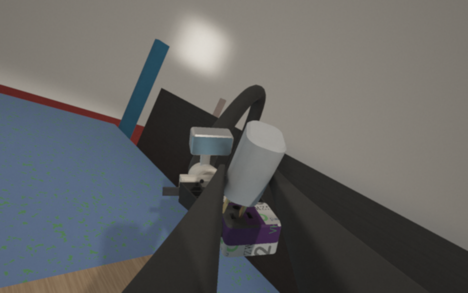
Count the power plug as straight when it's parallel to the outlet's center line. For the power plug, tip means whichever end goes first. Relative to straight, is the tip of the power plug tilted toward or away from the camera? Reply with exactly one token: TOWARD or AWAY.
AWAY
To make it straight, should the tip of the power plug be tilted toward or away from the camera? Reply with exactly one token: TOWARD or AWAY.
TOWARD
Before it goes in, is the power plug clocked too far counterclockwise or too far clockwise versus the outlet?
clockwise
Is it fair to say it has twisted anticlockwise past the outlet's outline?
No
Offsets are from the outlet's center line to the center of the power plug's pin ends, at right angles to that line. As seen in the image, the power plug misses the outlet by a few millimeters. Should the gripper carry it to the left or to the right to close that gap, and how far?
To the right, 5.4 mm
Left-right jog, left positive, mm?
-5.4 mm
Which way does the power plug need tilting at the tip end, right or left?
Right
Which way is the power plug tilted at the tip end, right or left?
Left
